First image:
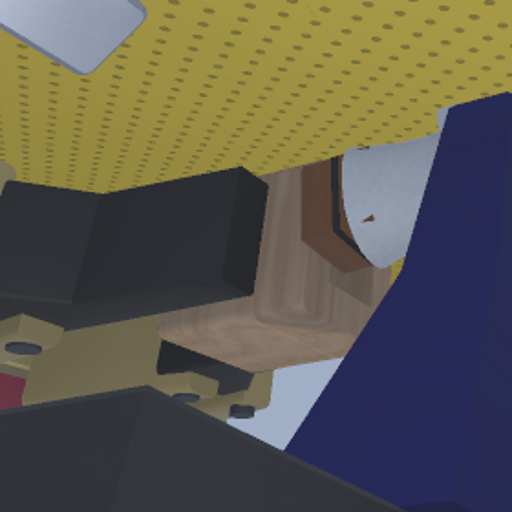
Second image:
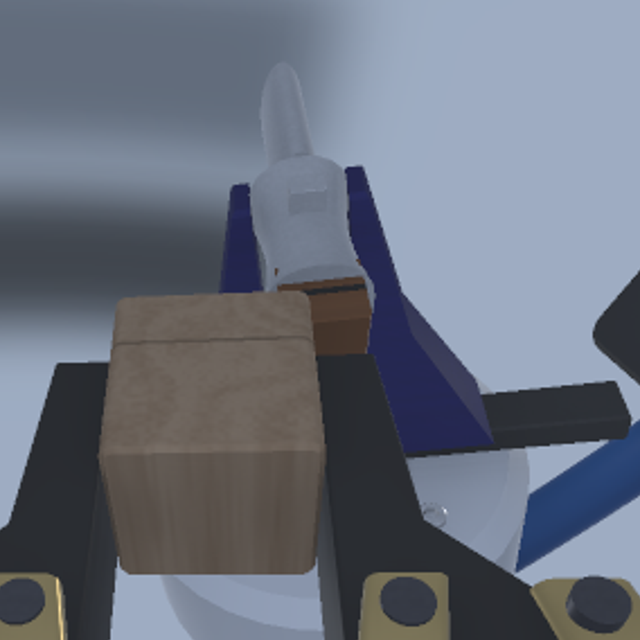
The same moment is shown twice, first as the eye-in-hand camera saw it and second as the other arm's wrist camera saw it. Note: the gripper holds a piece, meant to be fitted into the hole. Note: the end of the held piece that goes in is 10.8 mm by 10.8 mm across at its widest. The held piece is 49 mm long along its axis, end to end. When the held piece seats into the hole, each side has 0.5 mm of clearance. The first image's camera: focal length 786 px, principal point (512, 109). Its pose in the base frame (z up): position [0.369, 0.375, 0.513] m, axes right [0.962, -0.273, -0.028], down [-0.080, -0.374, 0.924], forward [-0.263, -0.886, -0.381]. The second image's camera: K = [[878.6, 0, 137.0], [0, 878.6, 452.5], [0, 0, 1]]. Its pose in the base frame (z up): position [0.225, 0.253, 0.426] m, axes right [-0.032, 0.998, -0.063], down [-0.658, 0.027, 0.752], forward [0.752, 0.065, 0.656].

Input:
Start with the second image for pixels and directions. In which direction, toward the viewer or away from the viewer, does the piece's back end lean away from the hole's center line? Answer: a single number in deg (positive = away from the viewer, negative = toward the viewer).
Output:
-8
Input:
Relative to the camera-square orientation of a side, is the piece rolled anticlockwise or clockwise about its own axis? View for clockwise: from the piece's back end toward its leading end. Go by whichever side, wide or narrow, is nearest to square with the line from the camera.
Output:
Anticlockwise
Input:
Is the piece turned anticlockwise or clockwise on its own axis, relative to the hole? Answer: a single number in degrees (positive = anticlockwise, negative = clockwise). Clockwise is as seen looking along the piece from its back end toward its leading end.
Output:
-2
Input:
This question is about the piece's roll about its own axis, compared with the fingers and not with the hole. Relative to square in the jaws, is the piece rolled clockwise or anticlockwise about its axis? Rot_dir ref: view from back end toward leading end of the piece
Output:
Anticlockwise
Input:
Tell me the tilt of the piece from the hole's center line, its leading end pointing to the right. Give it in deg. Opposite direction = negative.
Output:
4
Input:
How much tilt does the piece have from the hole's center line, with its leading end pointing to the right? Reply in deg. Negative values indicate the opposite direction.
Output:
4
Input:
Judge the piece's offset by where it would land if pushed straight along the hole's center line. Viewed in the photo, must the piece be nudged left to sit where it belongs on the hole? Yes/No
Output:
Yes
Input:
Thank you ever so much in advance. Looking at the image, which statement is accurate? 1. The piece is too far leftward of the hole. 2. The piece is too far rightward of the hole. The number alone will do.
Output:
2
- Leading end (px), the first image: (321, 221)
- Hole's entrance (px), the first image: (353, 257)
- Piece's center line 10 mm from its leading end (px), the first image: (390, 199)
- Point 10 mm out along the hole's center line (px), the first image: (414, 244)
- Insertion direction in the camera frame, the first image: [-0.93, 0.23, 0.28]
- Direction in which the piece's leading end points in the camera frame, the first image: [-0.94, 0.31, 0.15]
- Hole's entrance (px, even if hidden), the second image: (214, 365)
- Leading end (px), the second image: (325, 349)
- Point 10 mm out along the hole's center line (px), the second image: (214, 314)
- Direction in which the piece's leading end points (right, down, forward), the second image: [0.02, 0.83, -0.56]
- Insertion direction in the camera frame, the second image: [-0.06, 0.75, -0.66]
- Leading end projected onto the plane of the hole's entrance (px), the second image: (328, 368)
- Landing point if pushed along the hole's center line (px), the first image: (297, 227)
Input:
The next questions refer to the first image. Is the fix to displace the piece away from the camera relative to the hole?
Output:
Yes
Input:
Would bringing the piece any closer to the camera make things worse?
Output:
Yes
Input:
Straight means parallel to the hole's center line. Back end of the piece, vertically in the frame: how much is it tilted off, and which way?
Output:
5°, up
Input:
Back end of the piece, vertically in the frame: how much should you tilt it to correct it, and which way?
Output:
5°, down
